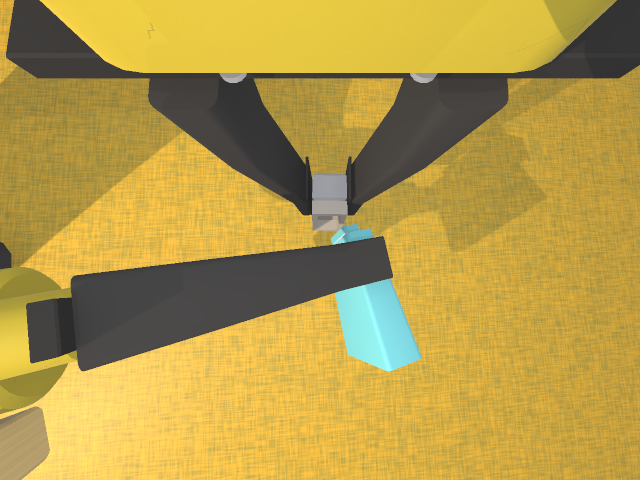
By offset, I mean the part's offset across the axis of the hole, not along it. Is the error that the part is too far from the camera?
Yes
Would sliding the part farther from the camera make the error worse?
Yes
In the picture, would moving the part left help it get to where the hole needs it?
Yes
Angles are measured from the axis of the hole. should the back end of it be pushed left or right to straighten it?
left
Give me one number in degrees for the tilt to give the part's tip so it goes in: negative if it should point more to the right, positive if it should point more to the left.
-15°
